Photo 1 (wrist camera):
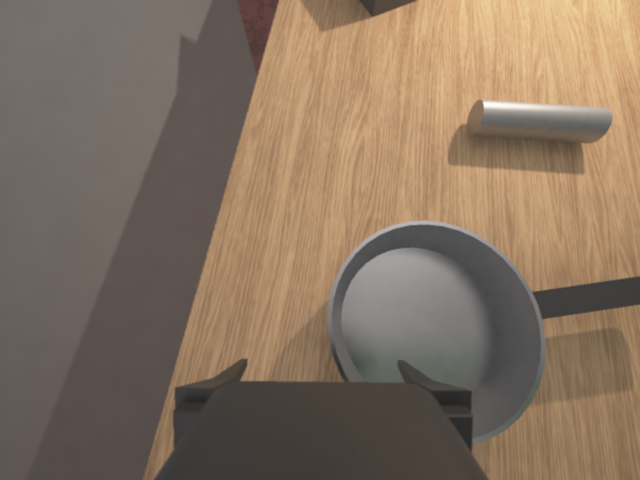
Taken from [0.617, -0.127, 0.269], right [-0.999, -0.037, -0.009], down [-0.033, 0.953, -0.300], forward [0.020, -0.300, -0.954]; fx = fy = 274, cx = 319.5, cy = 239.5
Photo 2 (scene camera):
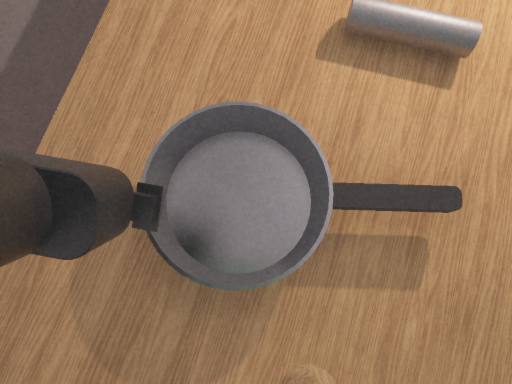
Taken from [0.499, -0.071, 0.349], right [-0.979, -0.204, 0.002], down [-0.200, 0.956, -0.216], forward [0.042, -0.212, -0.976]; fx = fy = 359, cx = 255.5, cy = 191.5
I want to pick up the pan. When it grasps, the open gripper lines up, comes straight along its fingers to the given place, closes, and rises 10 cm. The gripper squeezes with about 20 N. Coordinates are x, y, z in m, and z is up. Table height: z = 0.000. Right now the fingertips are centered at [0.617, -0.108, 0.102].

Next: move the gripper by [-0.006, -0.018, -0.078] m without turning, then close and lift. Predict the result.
It swings in the fingers, since they grip too far from its center of mass.

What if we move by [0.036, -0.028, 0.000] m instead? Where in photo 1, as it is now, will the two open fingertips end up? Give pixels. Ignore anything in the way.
[193, 307] and [334, 308]

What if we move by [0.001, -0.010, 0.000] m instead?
[248, 342] and [395, 344]
